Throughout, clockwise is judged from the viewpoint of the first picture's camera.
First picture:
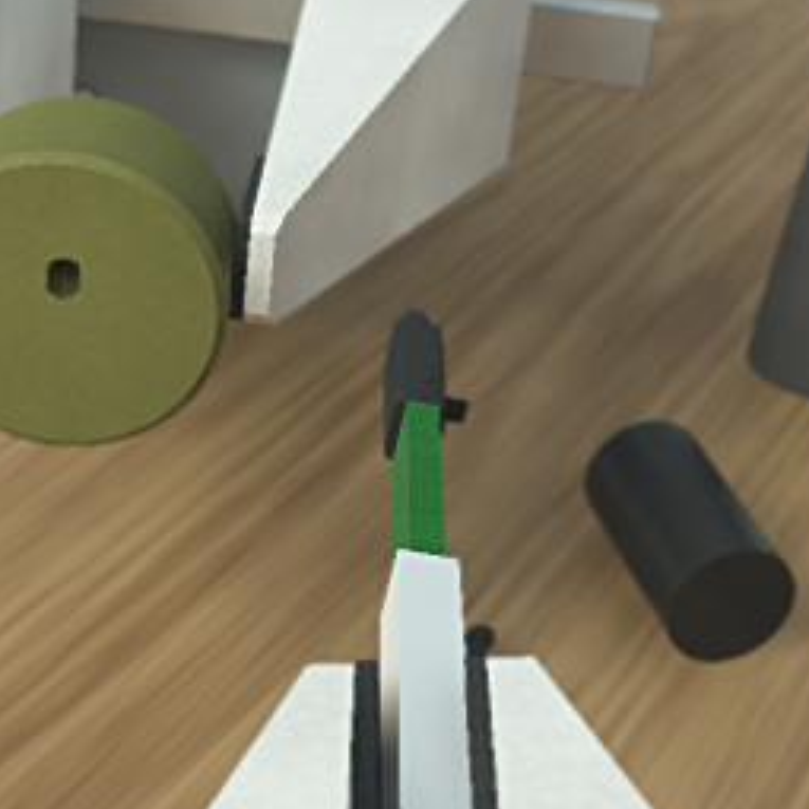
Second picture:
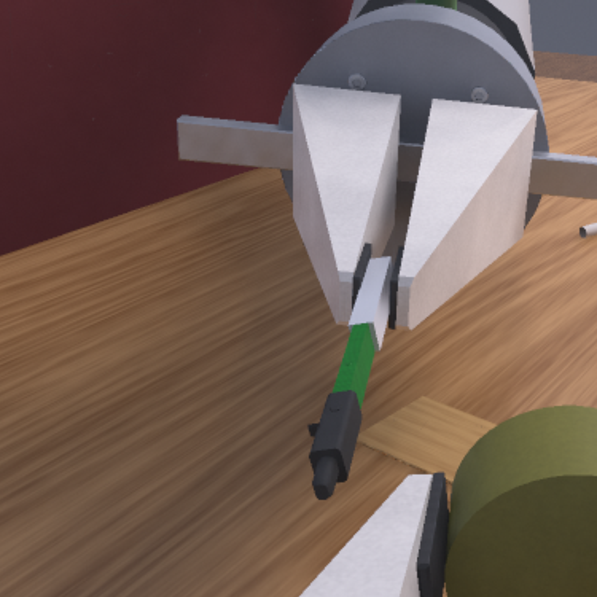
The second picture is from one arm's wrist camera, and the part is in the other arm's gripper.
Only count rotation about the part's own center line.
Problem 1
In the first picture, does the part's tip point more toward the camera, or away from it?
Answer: Away
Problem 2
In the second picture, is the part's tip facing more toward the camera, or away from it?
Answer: Toward
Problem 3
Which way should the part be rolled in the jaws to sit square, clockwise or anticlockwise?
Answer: Anticlockwise
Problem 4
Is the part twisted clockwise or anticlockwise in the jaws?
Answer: Clockwise
